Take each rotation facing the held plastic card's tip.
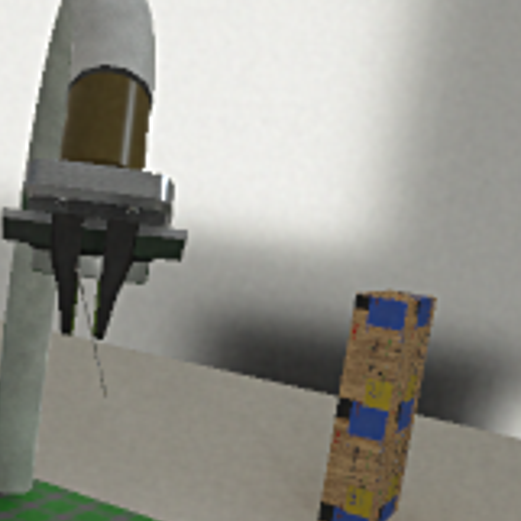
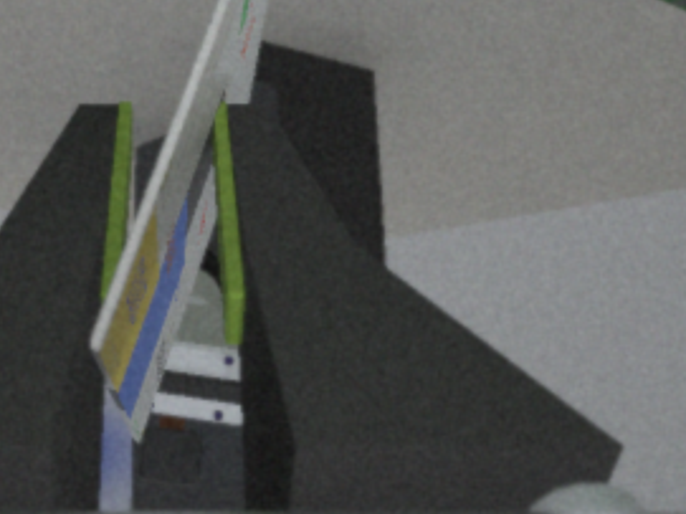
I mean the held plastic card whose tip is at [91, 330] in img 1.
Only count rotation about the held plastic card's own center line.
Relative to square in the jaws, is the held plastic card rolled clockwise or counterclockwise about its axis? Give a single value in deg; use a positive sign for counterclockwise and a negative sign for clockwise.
19

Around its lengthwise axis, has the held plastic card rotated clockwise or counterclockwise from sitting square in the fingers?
counterclockwise
